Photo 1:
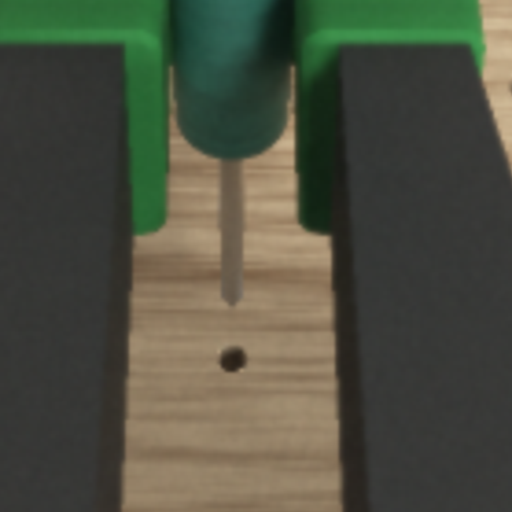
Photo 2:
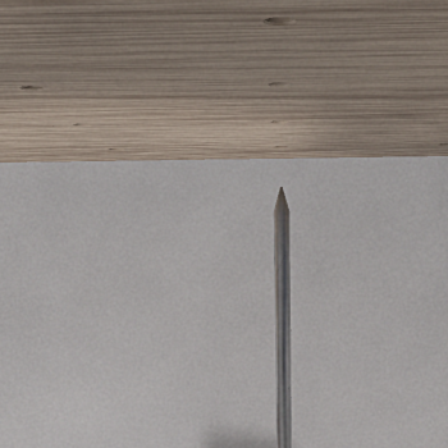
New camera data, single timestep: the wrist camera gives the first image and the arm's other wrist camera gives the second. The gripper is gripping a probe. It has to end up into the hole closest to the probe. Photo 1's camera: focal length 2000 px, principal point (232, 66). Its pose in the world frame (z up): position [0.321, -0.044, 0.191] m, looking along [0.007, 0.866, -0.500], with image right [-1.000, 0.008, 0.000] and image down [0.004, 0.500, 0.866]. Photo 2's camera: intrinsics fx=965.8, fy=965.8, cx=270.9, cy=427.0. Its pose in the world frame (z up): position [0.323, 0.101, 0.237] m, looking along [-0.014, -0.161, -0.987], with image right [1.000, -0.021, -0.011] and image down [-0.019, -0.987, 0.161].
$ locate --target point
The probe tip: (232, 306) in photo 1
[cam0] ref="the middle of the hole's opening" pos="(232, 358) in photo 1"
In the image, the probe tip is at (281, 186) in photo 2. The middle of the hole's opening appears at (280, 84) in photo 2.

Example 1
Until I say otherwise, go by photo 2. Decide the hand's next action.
It's lined up and straight, so guide it straight in.
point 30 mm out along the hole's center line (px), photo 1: (232, 208)
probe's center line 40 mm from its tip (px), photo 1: (232, 66)
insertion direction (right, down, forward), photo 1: [0.00, 0.50, 0.87]
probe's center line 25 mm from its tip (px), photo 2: (283, 405)
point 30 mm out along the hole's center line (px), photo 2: (283, 354)
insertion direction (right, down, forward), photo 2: [-0.01, -0.99, -0.16]
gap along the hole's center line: 11.0 mm
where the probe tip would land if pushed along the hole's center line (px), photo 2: (280, 84)
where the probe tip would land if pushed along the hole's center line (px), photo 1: (232, 356)
